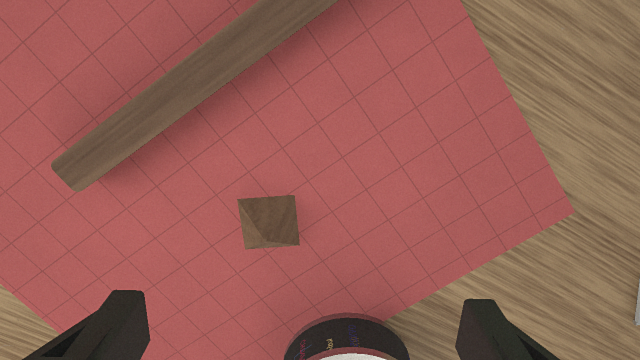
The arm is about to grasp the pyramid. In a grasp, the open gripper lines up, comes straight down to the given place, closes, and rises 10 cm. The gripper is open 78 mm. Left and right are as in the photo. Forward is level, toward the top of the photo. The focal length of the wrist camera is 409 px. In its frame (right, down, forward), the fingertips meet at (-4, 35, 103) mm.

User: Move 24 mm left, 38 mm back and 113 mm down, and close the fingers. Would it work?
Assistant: No

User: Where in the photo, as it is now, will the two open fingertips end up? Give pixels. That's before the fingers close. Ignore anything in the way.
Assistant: (193, 235) and (337, 239)

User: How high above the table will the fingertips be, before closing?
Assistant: 19 mm

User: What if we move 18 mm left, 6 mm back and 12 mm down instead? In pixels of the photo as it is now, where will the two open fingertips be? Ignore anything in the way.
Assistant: (102, 303) and (378, 310)
